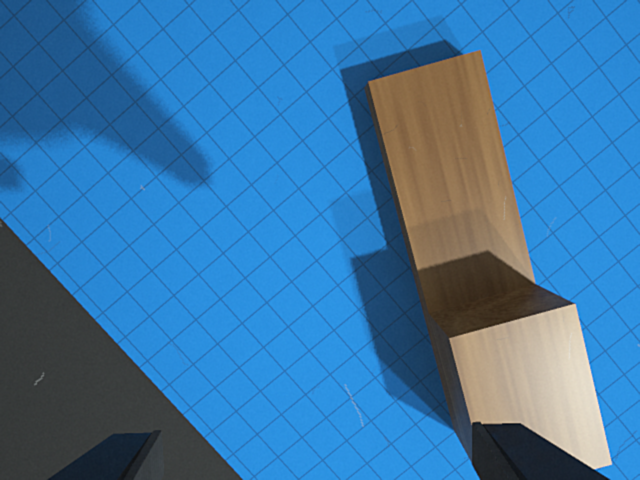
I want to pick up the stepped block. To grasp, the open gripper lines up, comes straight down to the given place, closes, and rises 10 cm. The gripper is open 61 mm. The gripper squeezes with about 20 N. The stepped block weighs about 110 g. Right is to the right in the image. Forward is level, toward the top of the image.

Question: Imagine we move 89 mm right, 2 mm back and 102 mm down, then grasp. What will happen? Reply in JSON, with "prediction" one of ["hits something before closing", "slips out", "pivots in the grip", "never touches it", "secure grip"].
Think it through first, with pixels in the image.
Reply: Open fingertips: (468, 322) and (627, 318)
Their height above the table: 24 mm
Way in: a finger hits the stepped block at (488, 331).
Answer: {"prediction": "hits something before closing"}

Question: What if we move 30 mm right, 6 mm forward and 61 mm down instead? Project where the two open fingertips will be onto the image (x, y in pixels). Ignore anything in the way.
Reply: (313, 333) and (512, 328)
